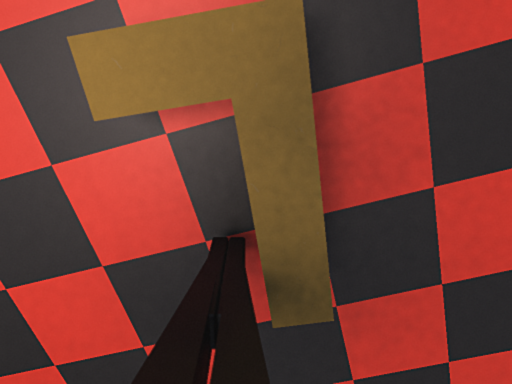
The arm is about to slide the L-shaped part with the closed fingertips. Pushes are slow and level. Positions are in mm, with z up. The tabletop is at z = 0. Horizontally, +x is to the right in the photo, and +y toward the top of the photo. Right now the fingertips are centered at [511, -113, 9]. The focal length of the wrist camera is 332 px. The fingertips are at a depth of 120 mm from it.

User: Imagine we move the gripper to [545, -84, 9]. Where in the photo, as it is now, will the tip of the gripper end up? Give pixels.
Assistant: [331, 173]

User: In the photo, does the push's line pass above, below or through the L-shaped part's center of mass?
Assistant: Below it

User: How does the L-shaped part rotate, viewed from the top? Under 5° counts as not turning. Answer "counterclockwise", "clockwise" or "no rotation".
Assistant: counterclockwise

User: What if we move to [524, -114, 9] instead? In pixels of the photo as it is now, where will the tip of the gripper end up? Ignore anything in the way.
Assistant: [265, 252]

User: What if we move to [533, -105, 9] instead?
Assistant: [291, 231]
